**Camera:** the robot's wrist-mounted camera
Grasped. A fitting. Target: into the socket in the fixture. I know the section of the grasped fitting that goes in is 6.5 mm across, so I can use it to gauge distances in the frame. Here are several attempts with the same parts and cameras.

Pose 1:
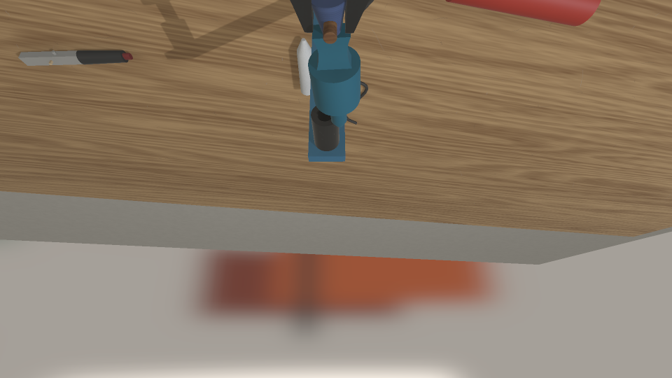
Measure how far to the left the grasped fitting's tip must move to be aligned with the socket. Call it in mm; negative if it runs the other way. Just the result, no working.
5.9
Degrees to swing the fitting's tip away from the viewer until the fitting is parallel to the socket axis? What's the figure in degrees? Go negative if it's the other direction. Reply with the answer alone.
1
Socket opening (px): (325, 114)
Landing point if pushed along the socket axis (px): (339, 125)
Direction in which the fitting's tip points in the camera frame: [0.06, 0.41, 0.91]

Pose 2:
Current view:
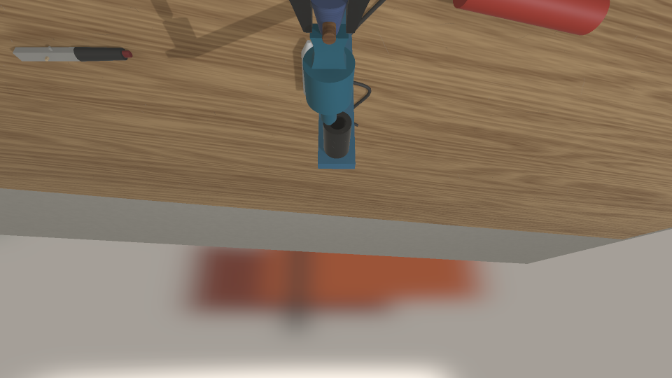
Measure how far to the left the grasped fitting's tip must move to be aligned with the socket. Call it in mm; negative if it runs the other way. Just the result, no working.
-3.6
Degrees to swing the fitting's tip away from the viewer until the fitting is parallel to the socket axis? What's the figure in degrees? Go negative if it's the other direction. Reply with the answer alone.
0
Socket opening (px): (337, 122)
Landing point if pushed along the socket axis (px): (328, 122)
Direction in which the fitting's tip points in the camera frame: [-0.02, 0.39, 0.92]

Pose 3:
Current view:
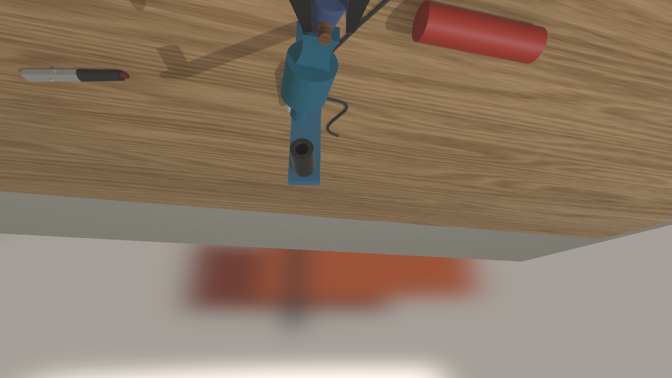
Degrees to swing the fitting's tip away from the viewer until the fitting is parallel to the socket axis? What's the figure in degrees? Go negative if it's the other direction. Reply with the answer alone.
-3
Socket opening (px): (301, 148)
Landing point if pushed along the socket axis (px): (301, 154)
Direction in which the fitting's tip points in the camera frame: [-0.26, 0.37, 0.89]

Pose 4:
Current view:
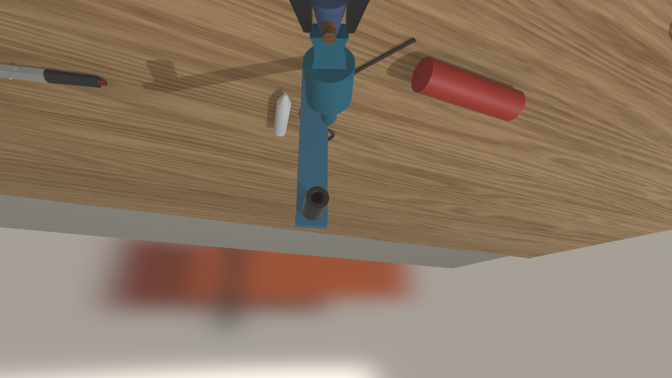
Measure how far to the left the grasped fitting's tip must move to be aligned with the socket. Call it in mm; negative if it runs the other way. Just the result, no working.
-6.8
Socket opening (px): (317, 197)
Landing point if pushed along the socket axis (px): (314, 166)
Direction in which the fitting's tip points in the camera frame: [-0.02, 0.39, 0.92]

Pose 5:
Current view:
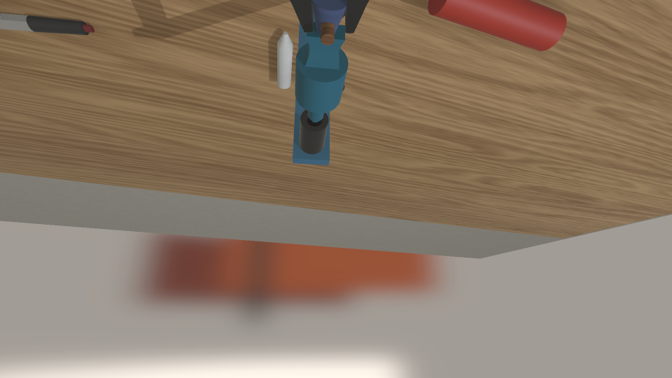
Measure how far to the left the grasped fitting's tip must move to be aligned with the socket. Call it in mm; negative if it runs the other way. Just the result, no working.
0.2
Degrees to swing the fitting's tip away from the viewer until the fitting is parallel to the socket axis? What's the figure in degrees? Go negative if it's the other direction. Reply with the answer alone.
0
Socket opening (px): (314, 119)
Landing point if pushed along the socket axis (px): (314, 123)
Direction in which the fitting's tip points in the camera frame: [-0.13, 0.36, 0.92]

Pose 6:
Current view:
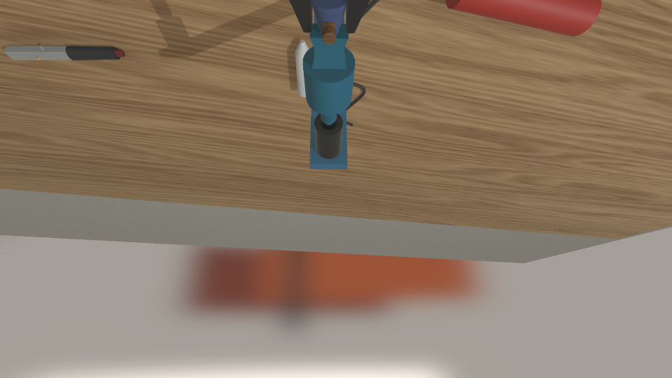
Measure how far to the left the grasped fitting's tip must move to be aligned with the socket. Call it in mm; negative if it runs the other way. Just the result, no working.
0.0
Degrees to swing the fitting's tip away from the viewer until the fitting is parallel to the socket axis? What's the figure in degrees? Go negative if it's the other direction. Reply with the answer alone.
0
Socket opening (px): (328, 122)
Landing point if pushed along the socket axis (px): (328, 122)
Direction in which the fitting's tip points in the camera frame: [-0.02, 0.39, 0.92]

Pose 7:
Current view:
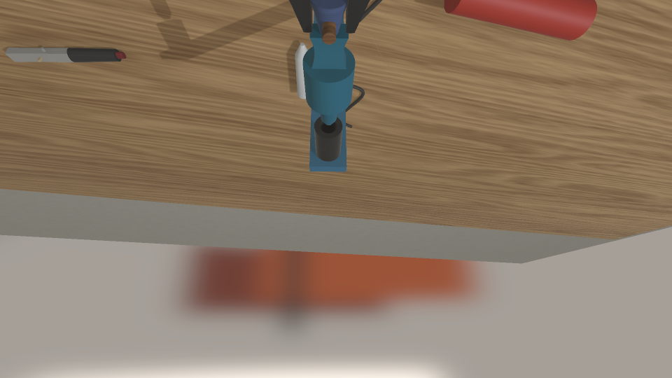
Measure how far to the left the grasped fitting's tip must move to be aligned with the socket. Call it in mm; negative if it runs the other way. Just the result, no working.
0.1
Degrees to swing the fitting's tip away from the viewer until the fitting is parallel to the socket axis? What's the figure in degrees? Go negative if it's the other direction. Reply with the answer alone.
0
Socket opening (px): (328, 126)
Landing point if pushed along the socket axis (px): (328, 126)
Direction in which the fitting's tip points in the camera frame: [-0.02, 0.39, 0.92]
